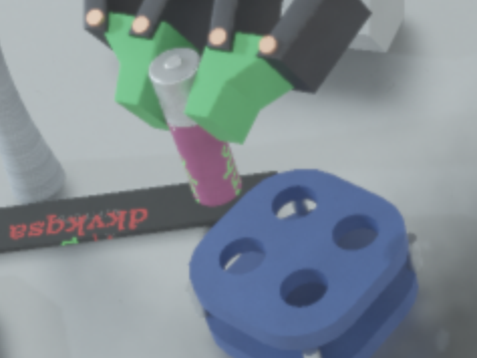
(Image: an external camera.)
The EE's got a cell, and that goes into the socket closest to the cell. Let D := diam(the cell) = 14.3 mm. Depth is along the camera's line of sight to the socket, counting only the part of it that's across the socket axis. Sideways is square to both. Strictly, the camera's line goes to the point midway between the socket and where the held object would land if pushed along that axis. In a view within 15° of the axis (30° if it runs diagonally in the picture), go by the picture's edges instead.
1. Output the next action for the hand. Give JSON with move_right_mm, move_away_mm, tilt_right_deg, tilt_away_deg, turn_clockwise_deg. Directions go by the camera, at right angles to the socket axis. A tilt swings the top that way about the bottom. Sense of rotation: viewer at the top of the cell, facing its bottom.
{"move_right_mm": 0.3, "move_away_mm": -0.1, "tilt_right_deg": 0, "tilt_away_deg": 0, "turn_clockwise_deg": 0}

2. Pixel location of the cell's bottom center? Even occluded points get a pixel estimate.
(218, 188)

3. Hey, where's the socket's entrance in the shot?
(242, 255)

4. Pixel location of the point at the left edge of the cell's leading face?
(194, 196)

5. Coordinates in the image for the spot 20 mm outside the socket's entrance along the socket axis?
(227, 212)

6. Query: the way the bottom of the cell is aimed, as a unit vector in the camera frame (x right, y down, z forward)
[0.13, 0.73, 0.67]

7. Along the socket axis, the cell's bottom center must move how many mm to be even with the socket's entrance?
30.7 mm

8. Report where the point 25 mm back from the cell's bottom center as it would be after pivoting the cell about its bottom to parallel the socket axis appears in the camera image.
(197, 128)

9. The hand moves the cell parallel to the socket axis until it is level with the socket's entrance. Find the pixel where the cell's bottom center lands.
(241, 255)

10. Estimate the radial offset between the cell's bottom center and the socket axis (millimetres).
0.3
